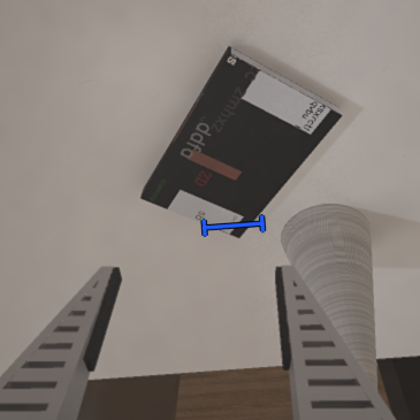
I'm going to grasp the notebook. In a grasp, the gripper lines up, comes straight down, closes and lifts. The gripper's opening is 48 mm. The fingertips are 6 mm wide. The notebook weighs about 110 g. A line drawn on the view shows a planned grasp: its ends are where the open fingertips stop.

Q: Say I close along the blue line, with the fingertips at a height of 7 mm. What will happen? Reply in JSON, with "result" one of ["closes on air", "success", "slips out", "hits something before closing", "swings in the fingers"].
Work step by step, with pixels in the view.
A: Open fingertips: (204, 227) and (262, 223)
Way in: clear.
The fingers overlap it by 5 mm from their tips.
They meet a corner or a slope.
That's too steep for friction to hold.
Answer: {"result": "slips out"}
